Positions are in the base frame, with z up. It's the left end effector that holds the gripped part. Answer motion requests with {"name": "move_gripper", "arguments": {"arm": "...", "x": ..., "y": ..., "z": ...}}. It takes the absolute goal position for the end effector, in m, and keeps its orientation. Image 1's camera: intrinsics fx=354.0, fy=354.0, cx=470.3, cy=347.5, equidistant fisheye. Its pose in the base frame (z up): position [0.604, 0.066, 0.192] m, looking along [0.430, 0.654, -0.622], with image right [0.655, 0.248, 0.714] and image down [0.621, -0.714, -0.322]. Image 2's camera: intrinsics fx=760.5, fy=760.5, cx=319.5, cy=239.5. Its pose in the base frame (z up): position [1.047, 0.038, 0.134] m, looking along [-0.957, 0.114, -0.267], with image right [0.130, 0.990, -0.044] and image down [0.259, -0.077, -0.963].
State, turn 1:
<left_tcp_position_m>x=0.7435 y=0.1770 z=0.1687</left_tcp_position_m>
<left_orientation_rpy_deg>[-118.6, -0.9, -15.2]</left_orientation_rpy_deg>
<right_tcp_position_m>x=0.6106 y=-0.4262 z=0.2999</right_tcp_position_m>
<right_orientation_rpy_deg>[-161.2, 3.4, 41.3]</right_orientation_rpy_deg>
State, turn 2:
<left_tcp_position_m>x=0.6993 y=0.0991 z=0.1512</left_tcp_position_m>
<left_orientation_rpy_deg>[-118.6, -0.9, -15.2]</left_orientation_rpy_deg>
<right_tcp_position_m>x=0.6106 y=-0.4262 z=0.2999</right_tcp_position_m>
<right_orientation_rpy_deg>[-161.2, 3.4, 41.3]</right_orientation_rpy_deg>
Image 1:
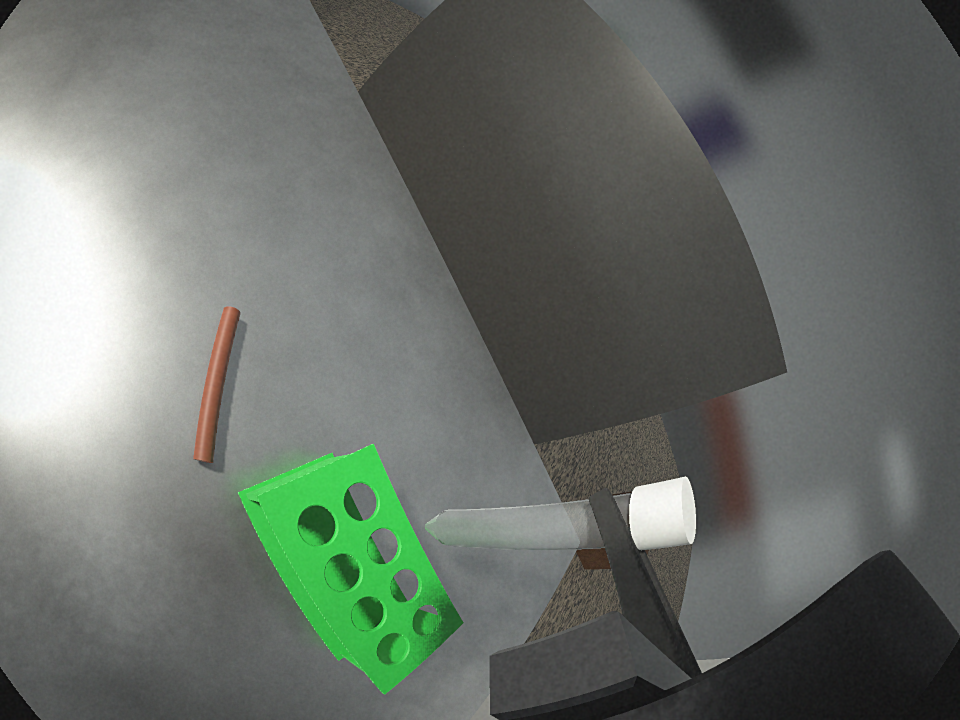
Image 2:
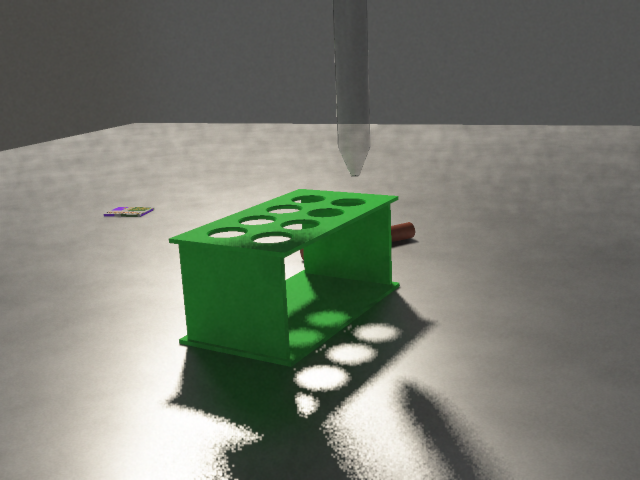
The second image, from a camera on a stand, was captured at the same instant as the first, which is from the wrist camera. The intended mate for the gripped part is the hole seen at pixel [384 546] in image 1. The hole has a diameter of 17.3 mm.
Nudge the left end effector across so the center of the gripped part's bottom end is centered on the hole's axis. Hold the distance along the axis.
{"name": "move_gripper", "arguments": {"arm": "left", "x": 0.6932, "y": 0.0852, "z": 0.1512}}
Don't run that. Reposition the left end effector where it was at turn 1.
{"name": "move_gripper", "arguments": {"arm": "left", "x": 0.7435, "y": 0.1770, "z": 0.1687}}
